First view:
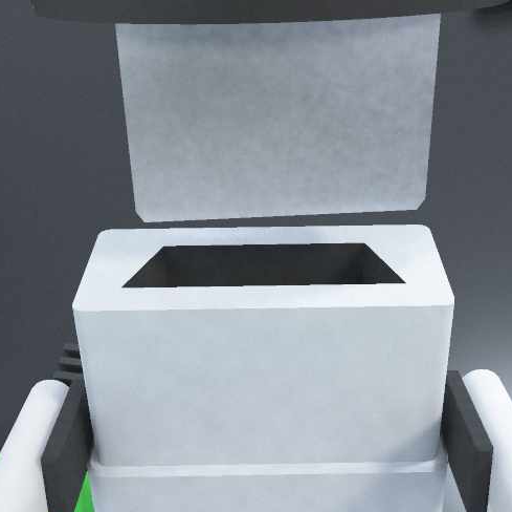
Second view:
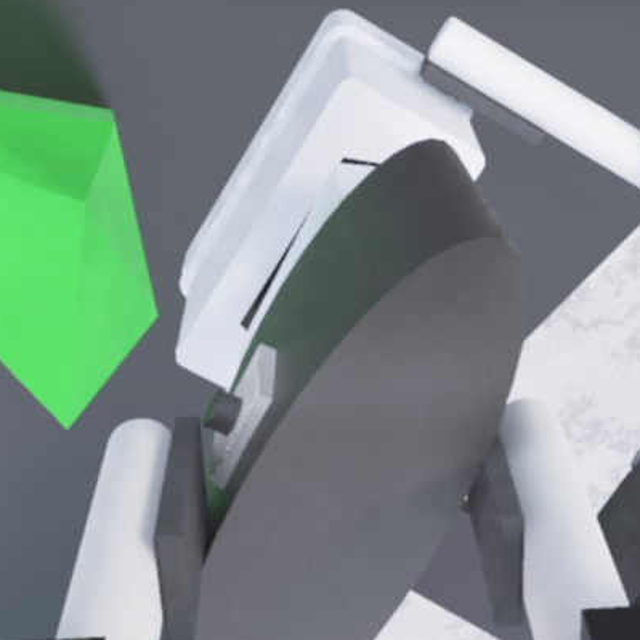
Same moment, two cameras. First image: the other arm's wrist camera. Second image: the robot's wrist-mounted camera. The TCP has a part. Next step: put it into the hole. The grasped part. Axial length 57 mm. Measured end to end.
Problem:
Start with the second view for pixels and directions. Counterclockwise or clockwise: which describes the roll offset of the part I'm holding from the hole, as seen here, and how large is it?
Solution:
Counterclockwise, 4°.
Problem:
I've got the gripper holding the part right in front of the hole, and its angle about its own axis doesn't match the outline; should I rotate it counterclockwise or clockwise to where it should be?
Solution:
Rotate it 4° clockwise.
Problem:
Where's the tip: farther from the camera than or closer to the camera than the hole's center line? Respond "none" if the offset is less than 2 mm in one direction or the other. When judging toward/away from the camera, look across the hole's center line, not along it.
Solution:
Closer
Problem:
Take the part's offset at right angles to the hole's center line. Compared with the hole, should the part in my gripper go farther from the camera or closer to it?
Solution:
It should go farther from the camera.
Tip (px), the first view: (278, 198)
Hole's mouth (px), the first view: (264, 264)
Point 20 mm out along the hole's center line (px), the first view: (260, 114)
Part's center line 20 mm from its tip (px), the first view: (276, 37)
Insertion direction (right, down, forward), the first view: [0.01, 0.85, 0.52]
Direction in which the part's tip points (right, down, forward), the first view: [0.01, 0.85, 0.52]
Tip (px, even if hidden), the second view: (324, 268)
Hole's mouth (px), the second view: (326, 262)
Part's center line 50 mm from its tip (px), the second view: (334, 480)
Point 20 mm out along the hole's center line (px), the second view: (329, 325)
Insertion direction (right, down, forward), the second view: [-0.04, -0.40, 0.92]
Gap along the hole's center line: 8.5 mm
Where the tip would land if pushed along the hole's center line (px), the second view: (323, 244)
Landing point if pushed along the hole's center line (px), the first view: (279, 258)
